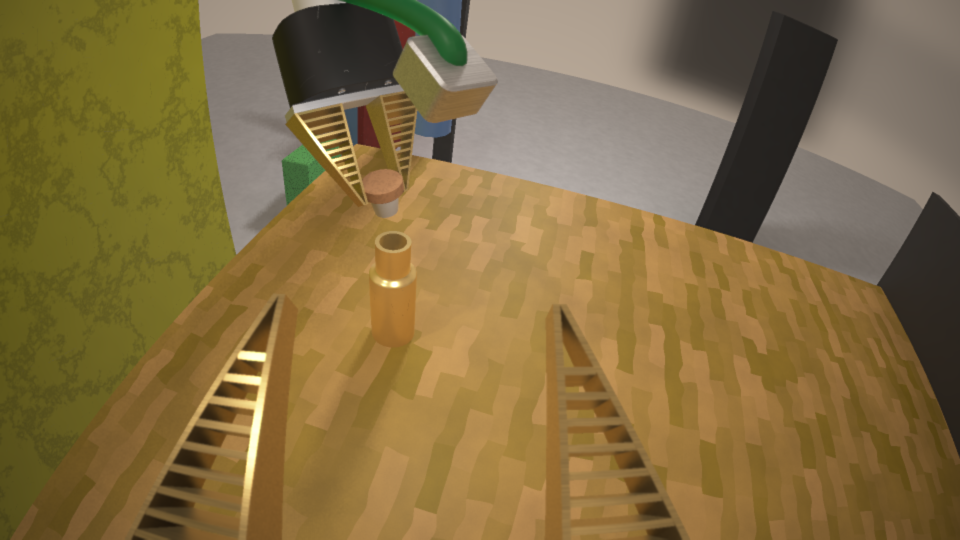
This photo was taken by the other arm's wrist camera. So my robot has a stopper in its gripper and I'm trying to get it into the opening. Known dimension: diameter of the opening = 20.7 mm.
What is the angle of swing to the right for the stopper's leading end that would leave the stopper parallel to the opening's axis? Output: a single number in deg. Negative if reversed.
-9
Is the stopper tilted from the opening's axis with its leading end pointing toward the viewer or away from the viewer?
away
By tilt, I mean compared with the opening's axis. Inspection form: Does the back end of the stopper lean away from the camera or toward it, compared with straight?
The back end leans 5° toward the camera.
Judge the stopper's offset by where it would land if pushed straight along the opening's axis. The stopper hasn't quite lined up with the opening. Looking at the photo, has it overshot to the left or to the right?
It has overshot to the left.
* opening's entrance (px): (393, 241)
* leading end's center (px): (386, 210)
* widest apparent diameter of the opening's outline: 28 px
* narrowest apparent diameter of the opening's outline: 17 px
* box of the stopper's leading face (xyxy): [374, 202, 398, 217]
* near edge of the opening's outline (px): (393, 250)
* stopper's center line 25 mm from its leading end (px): (381, 180)
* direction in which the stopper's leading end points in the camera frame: [0.01, 0.69, 0.72]
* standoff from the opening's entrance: 29.0 mm
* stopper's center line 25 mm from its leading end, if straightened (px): (386, 178)
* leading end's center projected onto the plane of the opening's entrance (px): (386, 243)
